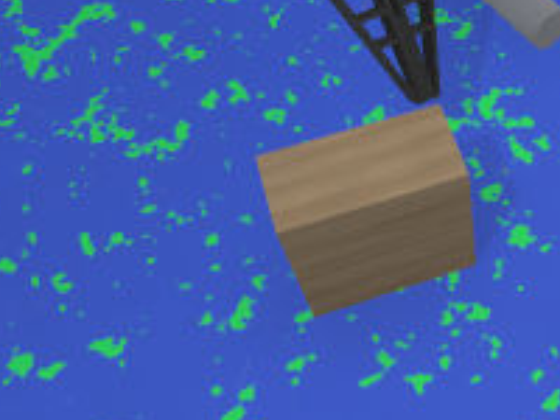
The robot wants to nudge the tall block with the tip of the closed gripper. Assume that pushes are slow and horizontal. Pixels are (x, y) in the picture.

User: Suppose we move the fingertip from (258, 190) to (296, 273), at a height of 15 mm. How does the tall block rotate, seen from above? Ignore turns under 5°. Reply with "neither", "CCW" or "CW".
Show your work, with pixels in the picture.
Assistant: In the picture, it goes mostly down.
The center of mass is at (374, 215). Projected to the push's height, it's at (380, 238).
The push's line passes left of the center of mass.
Pushing down, left of the center of mass, turns it counterclockwise.
Answer: CCW
